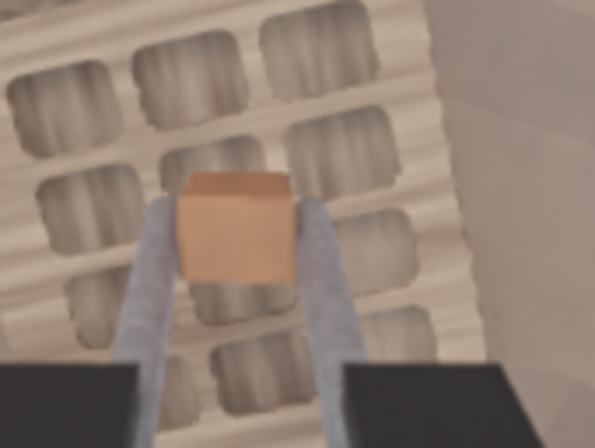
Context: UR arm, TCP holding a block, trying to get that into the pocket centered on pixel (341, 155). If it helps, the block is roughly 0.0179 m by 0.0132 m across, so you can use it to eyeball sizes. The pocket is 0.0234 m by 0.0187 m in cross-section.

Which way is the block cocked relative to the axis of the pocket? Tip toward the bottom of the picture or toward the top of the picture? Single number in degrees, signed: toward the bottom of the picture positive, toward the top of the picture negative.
7

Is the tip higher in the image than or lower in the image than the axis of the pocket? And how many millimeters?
0.6 mm lower

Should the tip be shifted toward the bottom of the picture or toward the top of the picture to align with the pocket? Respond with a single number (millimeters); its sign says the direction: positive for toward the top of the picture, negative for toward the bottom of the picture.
0.6

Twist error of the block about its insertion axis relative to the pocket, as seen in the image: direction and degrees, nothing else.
clockwise 14°
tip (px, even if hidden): [238, 207]
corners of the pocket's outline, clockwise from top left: [278, 125], [386, 101], [404, 185], [297, 208]
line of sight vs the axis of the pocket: 13°

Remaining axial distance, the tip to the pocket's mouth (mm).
Can't tell exactly from nearly end-on: about 22 to 46 mm. A side view would help.
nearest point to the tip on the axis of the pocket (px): [354, 205]
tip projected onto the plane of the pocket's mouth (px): [245, 157]
